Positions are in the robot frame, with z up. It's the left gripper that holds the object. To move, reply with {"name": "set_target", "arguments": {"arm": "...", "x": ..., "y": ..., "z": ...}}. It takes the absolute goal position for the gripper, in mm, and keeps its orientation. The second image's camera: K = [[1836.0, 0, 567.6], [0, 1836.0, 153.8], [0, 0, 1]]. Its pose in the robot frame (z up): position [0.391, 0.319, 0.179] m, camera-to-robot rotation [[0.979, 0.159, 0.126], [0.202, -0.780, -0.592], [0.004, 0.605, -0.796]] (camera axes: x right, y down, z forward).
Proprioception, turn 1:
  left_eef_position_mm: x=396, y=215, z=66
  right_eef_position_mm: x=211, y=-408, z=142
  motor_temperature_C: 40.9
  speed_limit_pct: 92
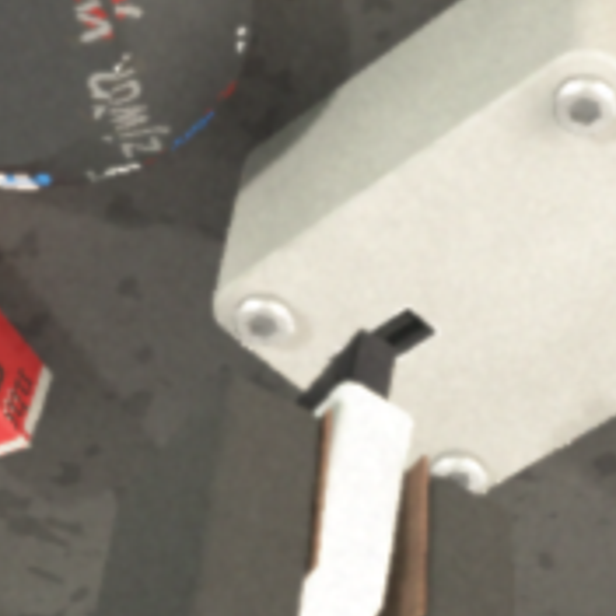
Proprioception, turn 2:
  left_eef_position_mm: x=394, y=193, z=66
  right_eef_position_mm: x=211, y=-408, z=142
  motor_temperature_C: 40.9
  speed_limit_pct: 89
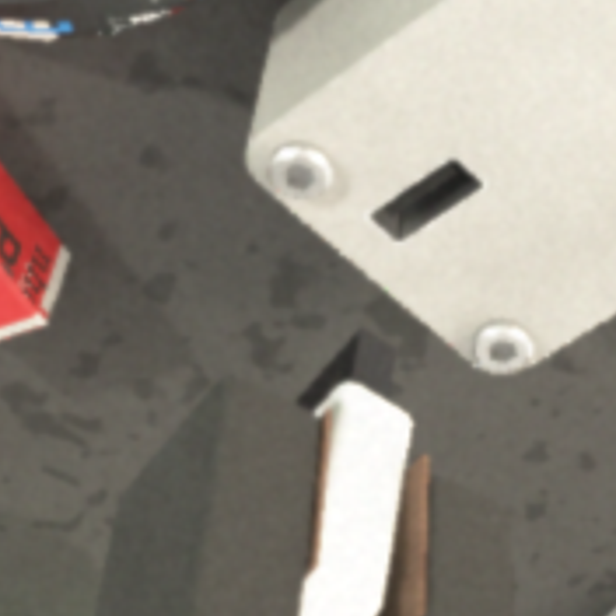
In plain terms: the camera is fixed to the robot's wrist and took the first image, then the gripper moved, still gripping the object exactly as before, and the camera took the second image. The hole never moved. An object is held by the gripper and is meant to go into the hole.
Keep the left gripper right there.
{"name": "set_target", "arguments": {"arm": "left", "x": 394, "y": 193, "z": 66}}
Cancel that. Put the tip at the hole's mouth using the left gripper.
{"name": "set_target", "arguments": {"arm": "left", "x": 400, "y": 199, "z": 45}}
